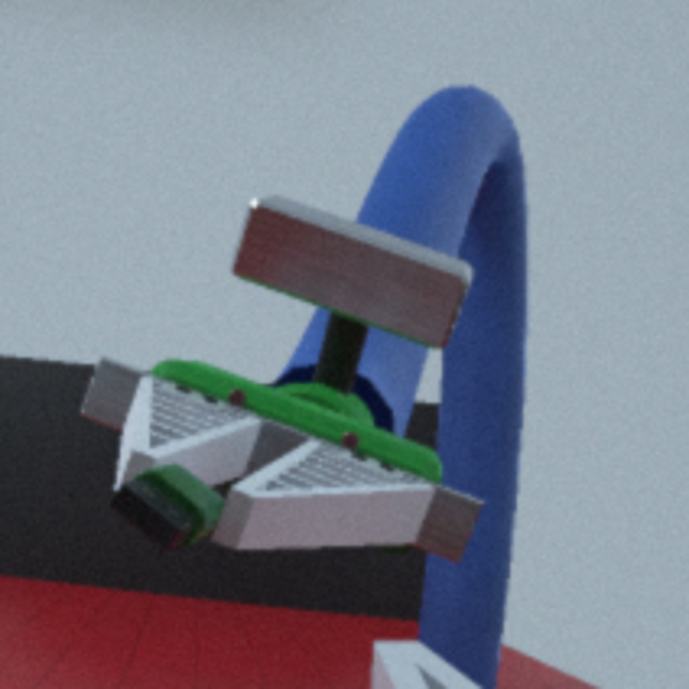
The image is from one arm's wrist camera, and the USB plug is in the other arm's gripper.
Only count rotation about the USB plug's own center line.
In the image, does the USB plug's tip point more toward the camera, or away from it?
Toward

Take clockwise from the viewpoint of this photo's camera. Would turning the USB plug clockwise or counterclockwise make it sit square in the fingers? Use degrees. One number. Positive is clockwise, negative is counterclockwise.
-16.3
